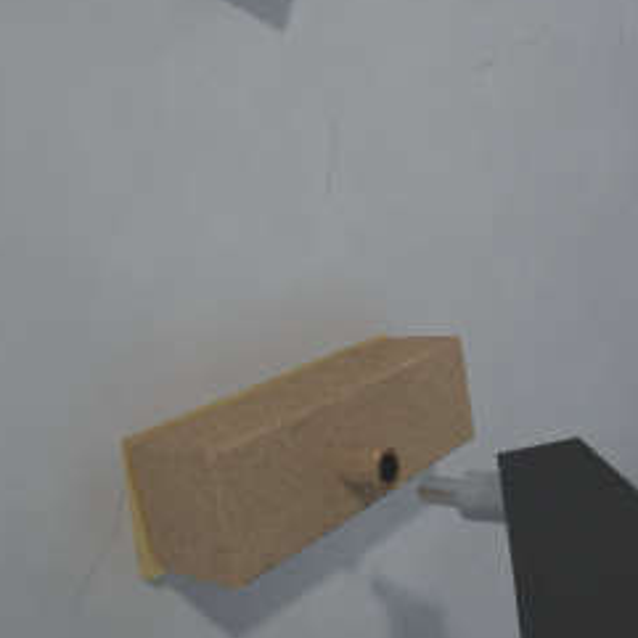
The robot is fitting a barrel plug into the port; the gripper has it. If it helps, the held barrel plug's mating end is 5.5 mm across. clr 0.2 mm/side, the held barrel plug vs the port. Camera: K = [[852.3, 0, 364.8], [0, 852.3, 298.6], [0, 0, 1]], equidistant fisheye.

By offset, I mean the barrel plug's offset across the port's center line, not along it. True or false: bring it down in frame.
False
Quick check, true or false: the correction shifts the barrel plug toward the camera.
True
